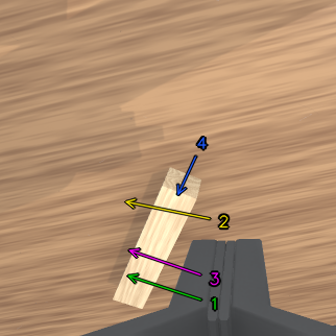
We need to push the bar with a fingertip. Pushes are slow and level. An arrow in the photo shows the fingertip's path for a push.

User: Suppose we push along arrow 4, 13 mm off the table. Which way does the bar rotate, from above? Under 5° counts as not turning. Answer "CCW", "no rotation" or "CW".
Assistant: no rotation
